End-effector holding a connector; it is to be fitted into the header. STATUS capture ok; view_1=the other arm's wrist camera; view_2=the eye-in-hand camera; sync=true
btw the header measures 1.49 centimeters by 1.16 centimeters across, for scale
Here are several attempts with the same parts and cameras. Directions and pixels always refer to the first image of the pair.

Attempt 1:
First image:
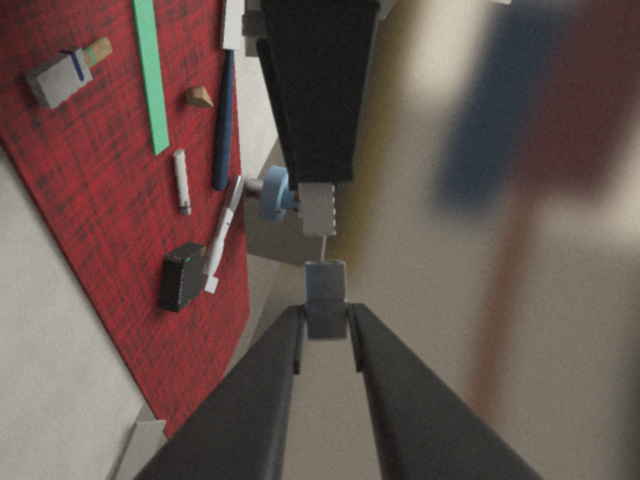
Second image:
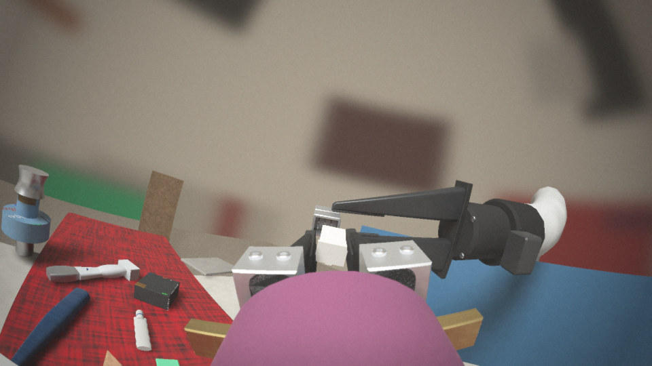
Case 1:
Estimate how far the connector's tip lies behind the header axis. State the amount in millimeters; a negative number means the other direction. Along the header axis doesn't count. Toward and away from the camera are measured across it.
-4.6
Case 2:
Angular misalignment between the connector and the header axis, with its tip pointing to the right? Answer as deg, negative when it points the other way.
0
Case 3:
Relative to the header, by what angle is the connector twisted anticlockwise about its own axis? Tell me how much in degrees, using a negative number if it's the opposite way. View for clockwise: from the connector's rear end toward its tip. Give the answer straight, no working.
-2
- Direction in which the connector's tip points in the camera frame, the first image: [0.04, 1.00, -0.05]

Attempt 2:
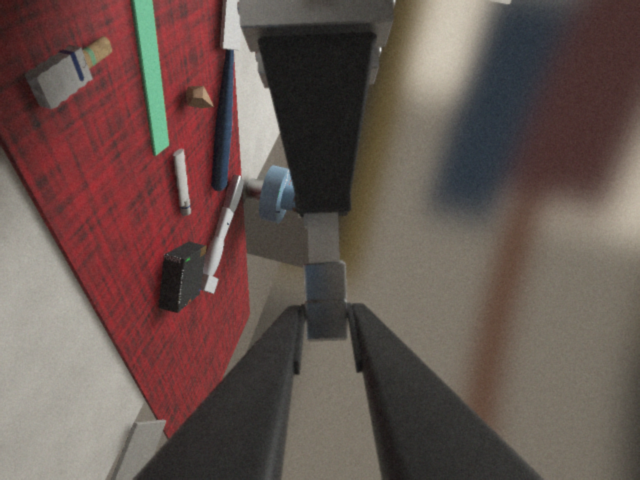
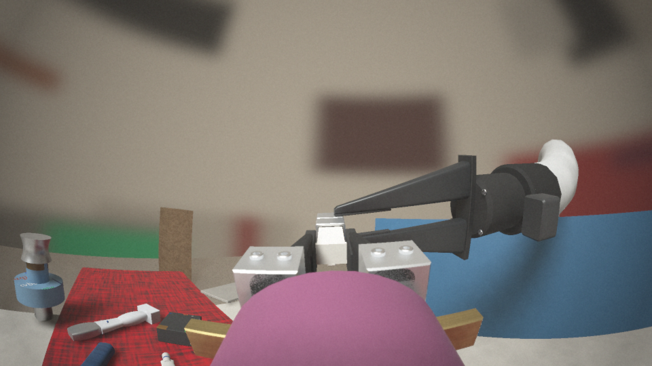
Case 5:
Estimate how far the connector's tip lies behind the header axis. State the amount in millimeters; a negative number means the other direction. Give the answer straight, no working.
0.0
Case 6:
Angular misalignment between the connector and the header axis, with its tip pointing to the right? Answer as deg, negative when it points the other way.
0
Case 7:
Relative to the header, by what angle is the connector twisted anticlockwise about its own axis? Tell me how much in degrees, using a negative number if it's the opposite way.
0
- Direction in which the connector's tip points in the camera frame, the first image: [0.04, 1.00, -0.01]

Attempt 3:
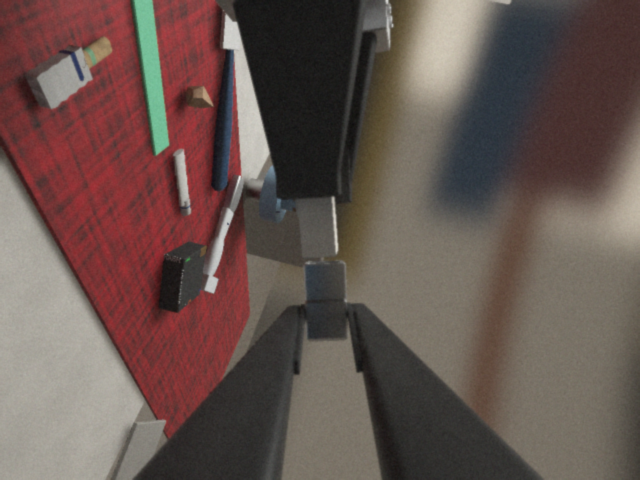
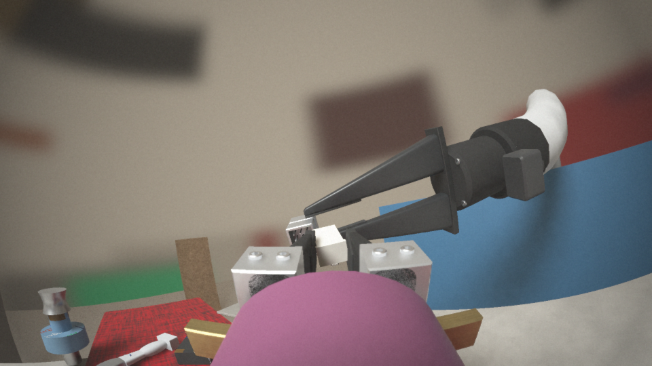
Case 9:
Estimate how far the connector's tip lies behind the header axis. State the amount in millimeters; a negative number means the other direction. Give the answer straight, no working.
-14.8
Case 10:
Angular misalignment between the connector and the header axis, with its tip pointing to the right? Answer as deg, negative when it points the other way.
+2
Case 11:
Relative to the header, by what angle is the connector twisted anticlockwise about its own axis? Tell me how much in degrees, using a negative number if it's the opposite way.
-4
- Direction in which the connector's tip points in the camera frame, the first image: [0.08, 0.99, 0.14]

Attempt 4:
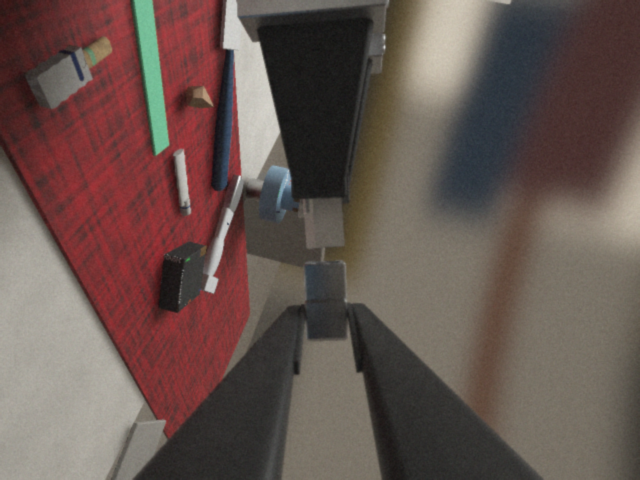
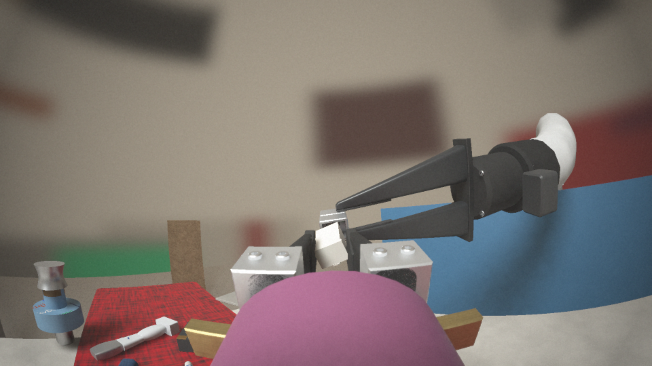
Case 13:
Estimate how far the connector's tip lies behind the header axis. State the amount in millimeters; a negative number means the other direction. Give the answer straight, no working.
+2.8
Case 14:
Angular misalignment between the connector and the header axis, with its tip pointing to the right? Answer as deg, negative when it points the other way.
+2
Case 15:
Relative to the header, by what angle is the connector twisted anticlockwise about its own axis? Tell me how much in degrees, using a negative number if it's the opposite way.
+16
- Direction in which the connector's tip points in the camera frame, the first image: [0.07, 1.00, -0.01]

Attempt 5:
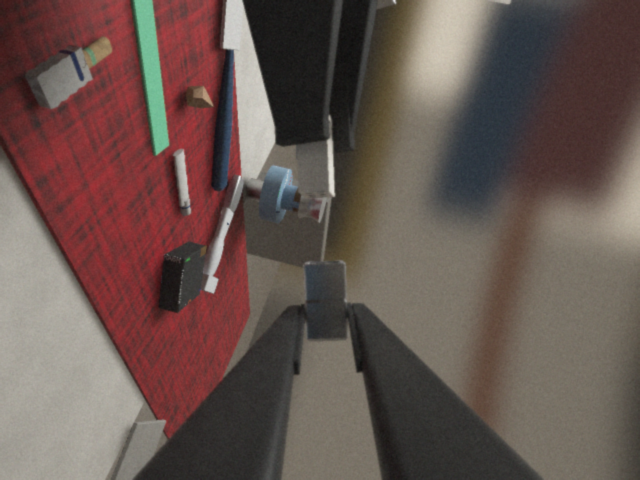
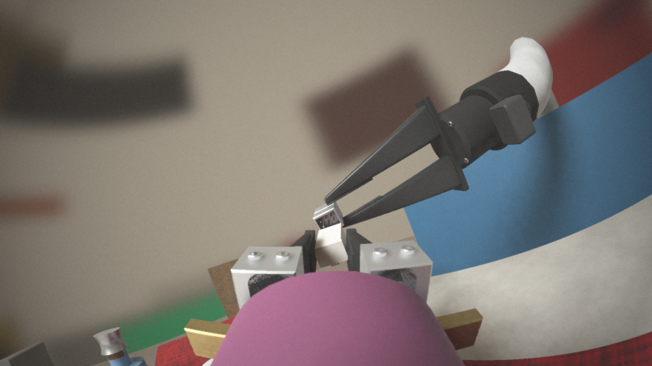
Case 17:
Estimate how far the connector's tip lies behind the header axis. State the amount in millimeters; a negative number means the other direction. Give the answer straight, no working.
-3.0
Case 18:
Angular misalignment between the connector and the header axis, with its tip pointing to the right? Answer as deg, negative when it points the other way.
0
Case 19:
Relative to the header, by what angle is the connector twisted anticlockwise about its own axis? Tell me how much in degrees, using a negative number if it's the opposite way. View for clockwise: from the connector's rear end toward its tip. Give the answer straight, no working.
-8
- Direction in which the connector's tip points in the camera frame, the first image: [0.04, 1.00, -0.04]
